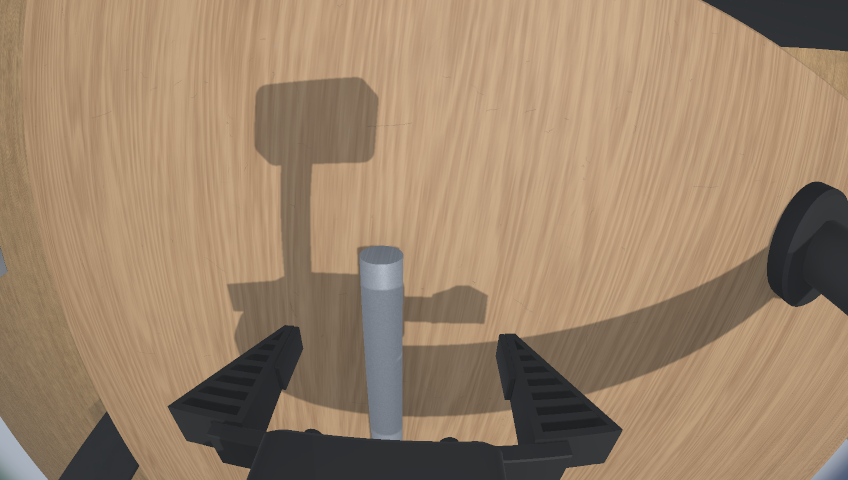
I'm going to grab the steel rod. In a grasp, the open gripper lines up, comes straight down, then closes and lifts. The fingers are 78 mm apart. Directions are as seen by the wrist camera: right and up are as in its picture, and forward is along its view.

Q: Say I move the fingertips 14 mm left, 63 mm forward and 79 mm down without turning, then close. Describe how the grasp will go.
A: The fingers miss it, and close on air.

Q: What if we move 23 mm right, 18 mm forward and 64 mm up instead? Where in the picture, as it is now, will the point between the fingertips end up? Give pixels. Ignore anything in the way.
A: (452, 185)

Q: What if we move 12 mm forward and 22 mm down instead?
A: (400, 385)

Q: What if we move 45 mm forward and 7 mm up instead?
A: (403, 306)
